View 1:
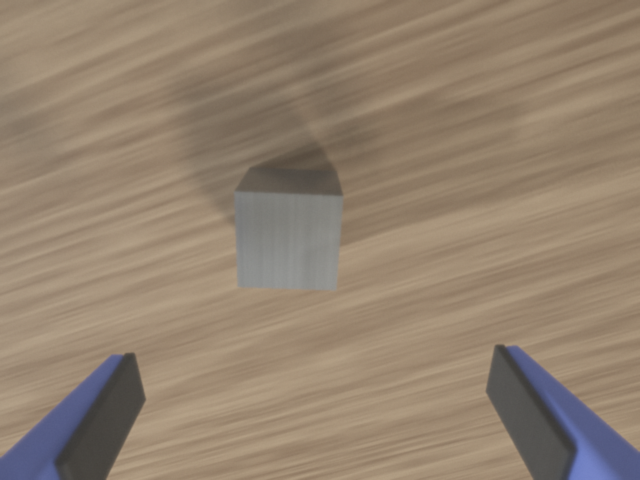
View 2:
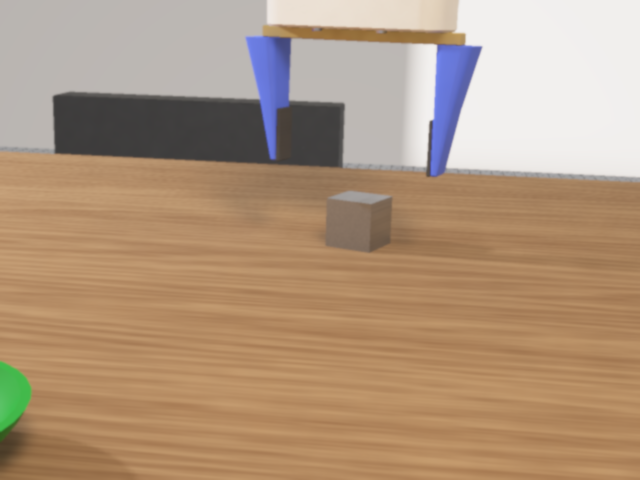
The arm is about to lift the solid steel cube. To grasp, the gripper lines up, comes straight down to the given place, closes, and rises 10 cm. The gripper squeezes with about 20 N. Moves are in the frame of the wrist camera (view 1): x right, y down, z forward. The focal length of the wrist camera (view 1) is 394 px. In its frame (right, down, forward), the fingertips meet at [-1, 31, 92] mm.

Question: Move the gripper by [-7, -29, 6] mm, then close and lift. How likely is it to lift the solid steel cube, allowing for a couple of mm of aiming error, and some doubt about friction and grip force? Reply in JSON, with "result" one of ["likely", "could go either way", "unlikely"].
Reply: {"result": "unlikely"}

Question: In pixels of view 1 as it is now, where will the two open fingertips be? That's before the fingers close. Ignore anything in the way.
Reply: [125, 249] and [450, 243]

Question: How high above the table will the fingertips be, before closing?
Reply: 30 mm
